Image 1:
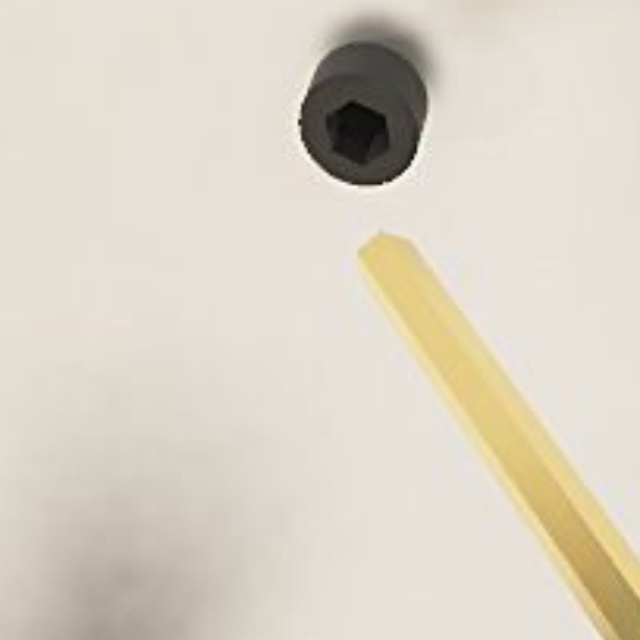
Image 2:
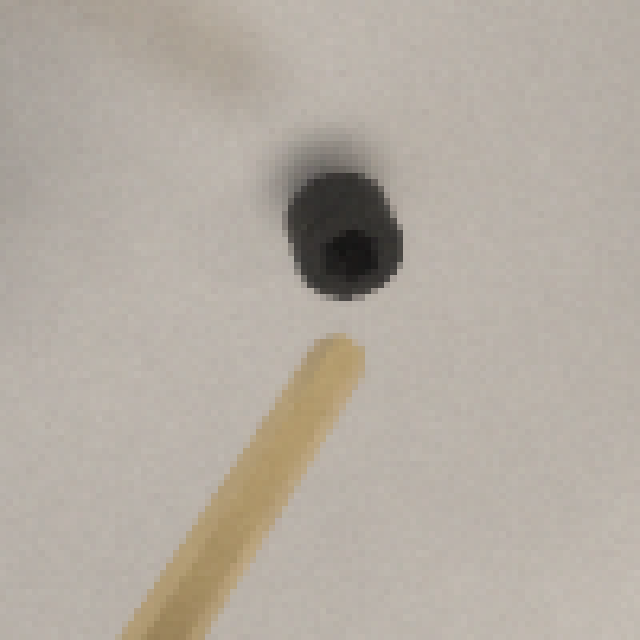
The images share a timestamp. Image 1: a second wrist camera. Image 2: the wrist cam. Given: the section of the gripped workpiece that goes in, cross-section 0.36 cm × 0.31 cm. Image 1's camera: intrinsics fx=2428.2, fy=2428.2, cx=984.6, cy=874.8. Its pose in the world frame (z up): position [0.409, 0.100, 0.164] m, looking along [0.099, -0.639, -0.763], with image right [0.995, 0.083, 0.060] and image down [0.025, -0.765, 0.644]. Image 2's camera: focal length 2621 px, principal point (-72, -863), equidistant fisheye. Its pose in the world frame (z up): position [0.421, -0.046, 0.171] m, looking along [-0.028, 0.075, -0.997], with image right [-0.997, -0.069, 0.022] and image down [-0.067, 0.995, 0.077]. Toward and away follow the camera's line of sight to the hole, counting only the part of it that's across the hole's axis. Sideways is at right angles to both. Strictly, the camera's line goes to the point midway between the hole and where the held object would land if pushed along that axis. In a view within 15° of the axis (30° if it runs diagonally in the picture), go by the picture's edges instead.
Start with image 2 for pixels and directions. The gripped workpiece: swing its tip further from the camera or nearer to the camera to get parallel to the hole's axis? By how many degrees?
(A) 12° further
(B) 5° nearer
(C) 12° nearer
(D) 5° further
C
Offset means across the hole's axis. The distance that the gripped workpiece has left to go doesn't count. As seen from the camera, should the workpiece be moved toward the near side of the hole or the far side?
far
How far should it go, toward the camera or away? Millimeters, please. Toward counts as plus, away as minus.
-2 mm
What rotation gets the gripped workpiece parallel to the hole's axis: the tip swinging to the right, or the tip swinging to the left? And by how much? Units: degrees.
22° left
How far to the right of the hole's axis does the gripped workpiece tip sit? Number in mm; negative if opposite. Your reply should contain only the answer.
-3
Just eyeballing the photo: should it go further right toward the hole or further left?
It should go further right.
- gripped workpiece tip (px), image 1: (384, 258)
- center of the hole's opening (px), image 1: (358, 133)
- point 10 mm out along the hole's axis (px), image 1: (334, 204)
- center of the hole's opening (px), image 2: (351, 255)
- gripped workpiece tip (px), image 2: (339, 356)
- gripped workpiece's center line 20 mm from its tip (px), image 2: (240, 515)
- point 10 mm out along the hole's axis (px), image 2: (378, 330)
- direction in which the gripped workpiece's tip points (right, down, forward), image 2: [0.40, -0.02, 0.92]
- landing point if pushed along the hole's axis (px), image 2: (302, 243)
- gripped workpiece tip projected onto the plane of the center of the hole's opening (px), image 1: (415, 150)
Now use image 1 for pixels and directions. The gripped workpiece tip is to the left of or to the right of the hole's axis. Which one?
right
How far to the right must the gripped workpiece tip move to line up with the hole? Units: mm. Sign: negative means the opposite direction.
-3
